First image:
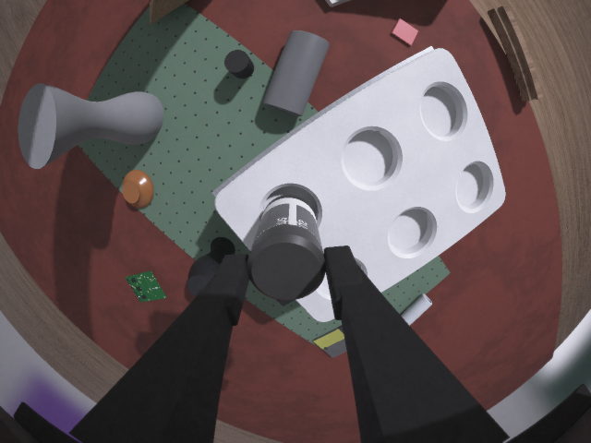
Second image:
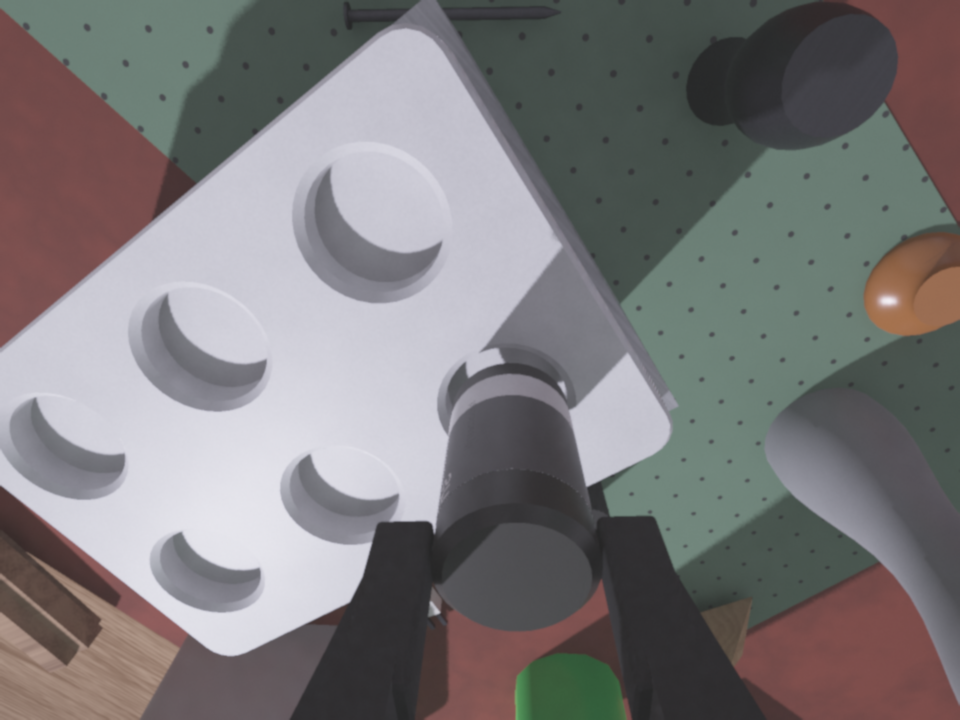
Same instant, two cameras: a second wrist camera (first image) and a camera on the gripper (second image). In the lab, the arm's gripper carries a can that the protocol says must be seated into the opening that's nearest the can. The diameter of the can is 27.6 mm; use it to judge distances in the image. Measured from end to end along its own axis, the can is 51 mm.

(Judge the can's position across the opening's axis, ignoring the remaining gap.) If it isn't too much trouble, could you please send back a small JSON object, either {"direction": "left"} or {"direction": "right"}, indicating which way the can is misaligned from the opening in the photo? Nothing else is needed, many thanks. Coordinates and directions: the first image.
{"direction": "left"}
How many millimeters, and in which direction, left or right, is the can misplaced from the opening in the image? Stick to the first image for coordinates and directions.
0.7 mm, left
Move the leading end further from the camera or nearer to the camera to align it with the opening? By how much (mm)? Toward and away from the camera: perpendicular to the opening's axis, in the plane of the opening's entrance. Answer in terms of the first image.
Nearer, 1.3 mm
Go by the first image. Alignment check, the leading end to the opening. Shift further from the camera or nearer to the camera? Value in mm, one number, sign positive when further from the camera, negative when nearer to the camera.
-1.3
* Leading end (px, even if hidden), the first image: (288, 218)
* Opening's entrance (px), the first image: (290, 214)
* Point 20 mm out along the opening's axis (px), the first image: (289, 229)
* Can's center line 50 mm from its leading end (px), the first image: (286, 271)
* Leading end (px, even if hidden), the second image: (510, 410)
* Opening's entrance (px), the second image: (506, 406)
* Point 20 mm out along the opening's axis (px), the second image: (507, 454)
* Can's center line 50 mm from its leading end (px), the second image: (516, 573)
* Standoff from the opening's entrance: 3.5 mm
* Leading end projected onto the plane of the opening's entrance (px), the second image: (509, 402)
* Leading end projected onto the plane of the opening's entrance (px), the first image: (289, 216)
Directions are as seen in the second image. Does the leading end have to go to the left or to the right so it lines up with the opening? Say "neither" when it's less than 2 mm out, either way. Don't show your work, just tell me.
neither
